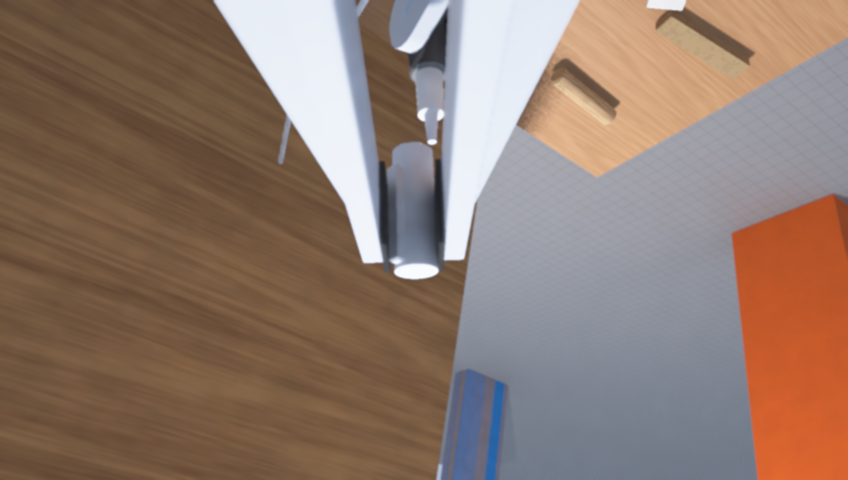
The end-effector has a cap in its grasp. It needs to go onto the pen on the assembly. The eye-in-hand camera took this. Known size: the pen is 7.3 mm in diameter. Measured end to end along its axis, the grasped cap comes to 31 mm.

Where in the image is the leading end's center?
[412, 151]
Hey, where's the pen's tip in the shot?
[432, 142]
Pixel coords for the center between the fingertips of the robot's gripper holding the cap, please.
[413, 233]
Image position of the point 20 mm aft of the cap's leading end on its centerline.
[414, 226]
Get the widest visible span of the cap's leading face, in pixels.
40 px
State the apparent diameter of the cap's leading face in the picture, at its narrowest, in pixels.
20 px
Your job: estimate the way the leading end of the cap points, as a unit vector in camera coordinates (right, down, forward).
[-0.04, -0.93, 0.37]
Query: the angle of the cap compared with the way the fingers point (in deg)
90°
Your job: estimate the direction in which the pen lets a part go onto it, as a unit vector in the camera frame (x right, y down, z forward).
[-0.04, -0.93, 0.37]
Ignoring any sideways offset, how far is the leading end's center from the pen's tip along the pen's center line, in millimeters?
3 mm
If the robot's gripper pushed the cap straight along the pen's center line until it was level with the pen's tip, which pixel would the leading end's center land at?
[412, 139]
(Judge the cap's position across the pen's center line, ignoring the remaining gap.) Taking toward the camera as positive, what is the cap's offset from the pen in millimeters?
2 mm
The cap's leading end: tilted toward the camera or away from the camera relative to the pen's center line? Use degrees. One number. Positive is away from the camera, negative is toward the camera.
0
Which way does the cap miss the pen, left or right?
left
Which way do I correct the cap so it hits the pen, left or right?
right
